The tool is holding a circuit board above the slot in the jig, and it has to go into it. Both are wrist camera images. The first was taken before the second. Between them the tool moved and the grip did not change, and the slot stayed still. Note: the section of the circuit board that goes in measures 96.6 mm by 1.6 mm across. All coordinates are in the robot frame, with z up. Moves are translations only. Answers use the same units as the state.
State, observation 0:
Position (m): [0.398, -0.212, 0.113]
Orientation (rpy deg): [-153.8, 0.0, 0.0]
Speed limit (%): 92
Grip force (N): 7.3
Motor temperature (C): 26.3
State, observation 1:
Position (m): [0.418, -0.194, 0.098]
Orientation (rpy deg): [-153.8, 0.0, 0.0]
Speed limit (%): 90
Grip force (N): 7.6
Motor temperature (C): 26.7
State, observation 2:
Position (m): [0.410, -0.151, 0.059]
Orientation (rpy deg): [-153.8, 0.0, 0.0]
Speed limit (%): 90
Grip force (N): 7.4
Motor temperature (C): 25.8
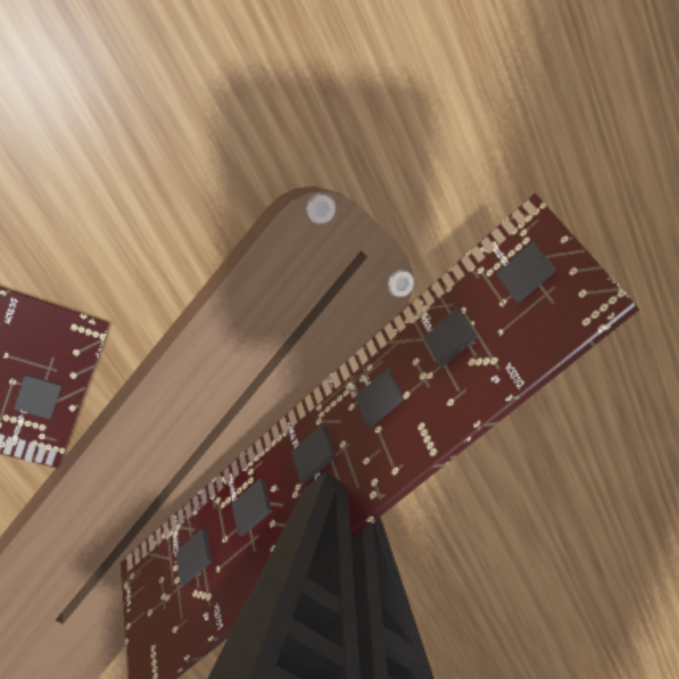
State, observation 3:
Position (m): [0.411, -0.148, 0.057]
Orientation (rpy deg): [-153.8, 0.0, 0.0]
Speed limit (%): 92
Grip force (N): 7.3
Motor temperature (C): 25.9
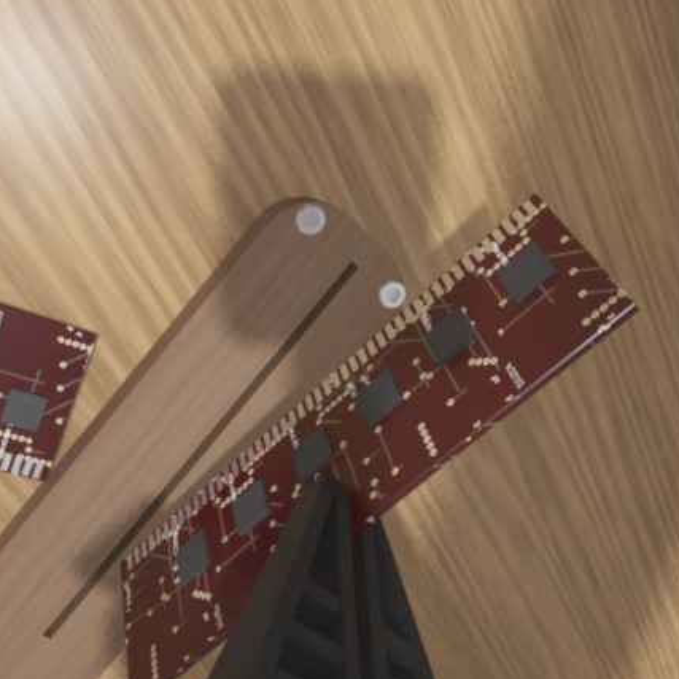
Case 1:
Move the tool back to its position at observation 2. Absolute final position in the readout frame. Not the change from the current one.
[0.410, -0.151, 0.059]

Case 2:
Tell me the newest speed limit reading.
92%
